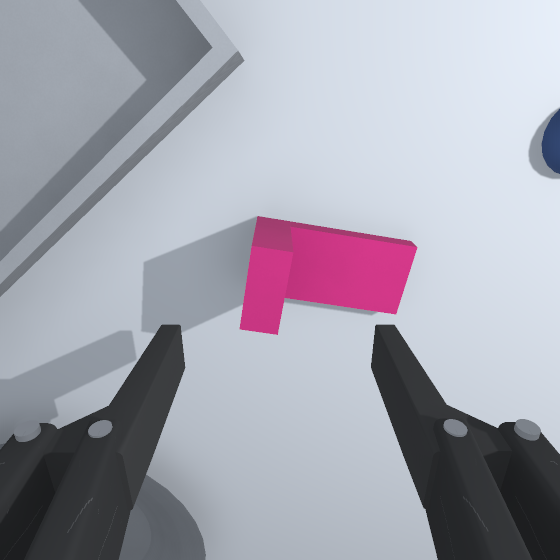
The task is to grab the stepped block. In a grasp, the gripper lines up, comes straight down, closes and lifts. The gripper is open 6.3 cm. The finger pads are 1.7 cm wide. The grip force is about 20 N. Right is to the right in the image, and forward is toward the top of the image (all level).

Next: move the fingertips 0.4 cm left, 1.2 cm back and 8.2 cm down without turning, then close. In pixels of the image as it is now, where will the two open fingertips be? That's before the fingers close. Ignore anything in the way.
(210, 282) and (328, 281)

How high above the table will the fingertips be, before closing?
1.8 cm

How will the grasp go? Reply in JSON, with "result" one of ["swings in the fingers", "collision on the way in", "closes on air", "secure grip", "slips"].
{"result": "secure grip"}
